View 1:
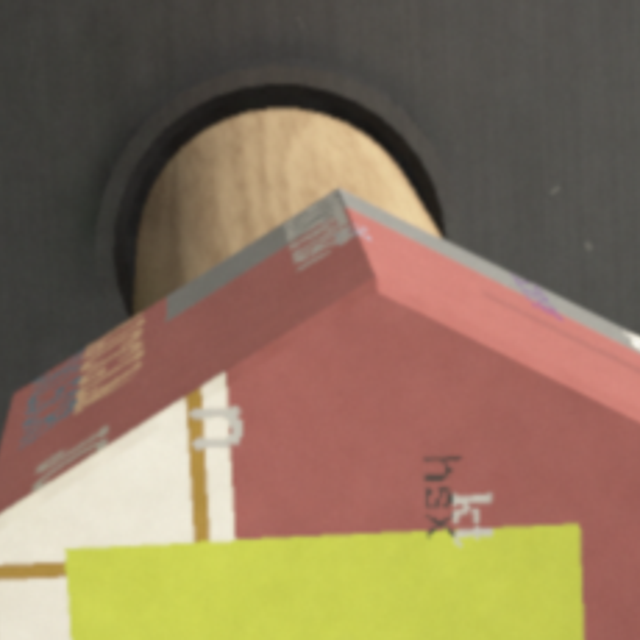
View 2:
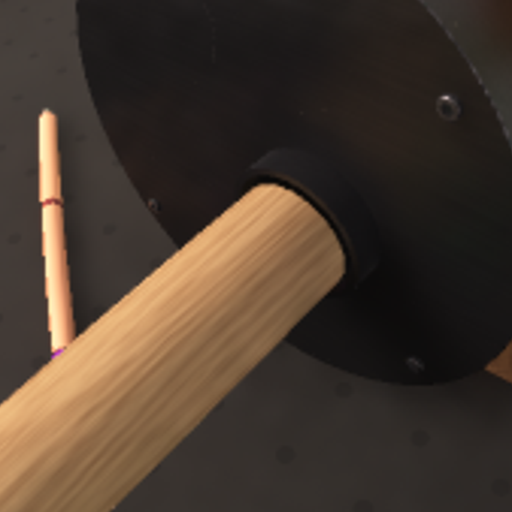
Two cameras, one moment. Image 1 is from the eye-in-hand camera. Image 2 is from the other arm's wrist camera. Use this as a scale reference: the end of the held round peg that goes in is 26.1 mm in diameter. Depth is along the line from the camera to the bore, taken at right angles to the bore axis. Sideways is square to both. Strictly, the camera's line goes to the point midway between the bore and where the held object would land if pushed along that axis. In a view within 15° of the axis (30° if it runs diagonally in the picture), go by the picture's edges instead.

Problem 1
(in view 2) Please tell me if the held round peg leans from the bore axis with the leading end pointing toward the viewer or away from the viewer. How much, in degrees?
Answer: 0°
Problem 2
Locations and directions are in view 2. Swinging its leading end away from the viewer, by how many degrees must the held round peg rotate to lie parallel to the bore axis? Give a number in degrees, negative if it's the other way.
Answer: 0
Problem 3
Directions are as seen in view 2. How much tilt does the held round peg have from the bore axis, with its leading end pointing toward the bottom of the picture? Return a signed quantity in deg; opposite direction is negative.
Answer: 0
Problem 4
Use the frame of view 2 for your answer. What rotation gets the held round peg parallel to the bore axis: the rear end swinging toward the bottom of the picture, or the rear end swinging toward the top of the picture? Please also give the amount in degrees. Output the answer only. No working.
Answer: 0°
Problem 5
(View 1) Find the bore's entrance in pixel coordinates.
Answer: (279, 248)
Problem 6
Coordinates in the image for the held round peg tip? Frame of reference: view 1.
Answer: (280, 251)
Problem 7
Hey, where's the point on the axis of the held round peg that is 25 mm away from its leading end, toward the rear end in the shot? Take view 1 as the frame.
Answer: (294, 306)
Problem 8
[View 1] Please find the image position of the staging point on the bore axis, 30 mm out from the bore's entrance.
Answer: (295, 313)
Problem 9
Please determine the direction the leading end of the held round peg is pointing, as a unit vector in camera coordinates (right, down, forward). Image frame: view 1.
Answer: [0.06, -0.14, 0.99]
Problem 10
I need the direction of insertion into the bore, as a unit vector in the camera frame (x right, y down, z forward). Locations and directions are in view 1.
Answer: [0.06, -0.13, 0.99]
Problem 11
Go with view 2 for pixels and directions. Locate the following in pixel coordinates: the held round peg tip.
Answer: (293, 236)
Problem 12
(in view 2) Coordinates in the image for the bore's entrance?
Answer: (293, 236)
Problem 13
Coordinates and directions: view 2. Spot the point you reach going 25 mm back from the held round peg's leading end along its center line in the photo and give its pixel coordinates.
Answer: (211, 313)
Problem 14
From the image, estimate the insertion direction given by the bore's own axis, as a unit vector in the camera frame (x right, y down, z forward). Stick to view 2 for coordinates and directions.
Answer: [0.61, -0.57, 0.56]
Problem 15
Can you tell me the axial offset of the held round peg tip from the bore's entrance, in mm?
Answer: 0.2 mm
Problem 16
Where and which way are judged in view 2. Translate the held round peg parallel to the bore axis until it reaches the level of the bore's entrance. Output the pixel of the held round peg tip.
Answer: (294, 236)
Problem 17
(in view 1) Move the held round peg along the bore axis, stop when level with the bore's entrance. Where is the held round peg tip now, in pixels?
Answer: (280, 250)
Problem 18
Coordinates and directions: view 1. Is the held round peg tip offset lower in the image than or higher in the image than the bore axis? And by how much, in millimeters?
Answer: Lower, 0.2 mm
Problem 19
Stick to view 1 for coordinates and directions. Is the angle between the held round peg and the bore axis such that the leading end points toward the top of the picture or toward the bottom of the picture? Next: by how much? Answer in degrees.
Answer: 0°
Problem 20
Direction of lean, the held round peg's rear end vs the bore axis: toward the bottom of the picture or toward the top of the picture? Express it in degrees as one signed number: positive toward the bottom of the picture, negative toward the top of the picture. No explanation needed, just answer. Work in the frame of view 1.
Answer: 0
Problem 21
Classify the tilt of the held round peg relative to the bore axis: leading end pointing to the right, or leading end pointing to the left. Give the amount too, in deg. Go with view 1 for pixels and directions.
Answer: 0°
